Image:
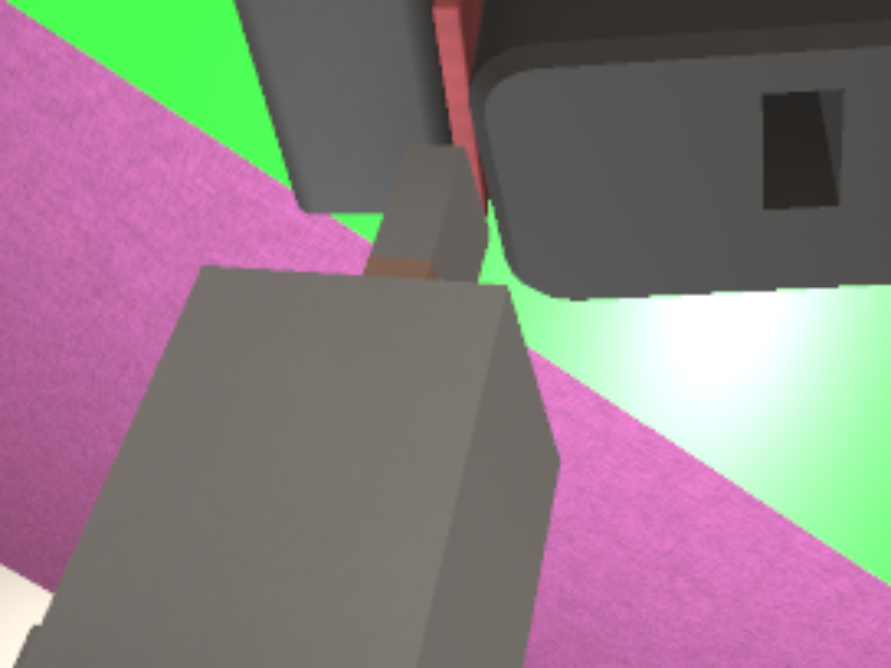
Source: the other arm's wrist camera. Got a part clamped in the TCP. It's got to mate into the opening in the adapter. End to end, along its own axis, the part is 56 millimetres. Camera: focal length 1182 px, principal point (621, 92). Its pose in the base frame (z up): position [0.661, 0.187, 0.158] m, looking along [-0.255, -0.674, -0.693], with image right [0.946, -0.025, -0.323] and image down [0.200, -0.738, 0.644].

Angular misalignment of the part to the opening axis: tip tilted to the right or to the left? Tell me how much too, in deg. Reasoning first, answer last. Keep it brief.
Tip at (451, 188)
20 mm back along its center line: (358, 501)
If it were straight, that would be at (404, 482)
The difference has a component of 52.9 px to the left
At about 20.16 px/mm, that's 52.9 / 20.16 = 2.6 mm
Its tail end leans asin(2.6 / 20) = 7° that way, so its tip points to the right
Answer: 7 degrees right

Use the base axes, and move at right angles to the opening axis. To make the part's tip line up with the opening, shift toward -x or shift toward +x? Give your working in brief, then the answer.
Move to the right ≈ 21.4 mm, along [0.95, -0.03, -0.32]
Move further from the camera ≈ -2.5 mm, along [-0.02, -1.00, 0.03]
x: 21.4 × 0.95 + -2.5 × -0.02 = 20.4 mm
Answer: +x

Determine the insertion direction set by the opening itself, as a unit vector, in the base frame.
[-0.32, -0.02, -0.95]

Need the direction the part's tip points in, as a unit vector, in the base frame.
[-0.19, 0.09, -0.98]

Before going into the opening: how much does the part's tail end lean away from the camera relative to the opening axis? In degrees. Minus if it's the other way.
7

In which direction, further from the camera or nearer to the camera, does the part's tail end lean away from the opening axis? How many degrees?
7 degrees further

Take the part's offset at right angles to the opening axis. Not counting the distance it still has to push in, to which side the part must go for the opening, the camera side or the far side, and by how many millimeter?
To the camera side, 2.5 mm.

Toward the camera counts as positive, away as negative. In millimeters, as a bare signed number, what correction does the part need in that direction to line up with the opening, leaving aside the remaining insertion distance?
2.5

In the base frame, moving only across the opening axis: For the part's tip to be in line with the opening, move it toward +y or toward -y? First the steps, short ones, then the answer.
Move to the right ≈ 21.4 mm, along [0.95, -0.03, -0.32]
Move further from the camera ≈ -2.5 mm, along [-0.02, -1.00, 0.03]
y: 21.4 × -0.03 + -2.5 × -1.0 = 1.9 mm
Answer: +y

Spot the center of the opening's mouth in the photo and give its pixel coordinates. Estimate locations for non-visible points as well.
(802, 152)

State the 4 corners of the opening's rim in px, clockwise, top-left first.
(762, 94), (844, 88), (839, 205), (764, 210)

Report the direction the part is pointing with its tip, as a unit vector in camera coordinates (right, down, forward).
[0.14, -0.73, 0.67]

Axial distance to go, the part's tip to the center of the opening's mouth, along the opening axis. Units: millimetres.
0.8 mm

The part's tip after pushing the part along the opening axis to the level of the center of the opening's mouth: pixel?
(453, 178)
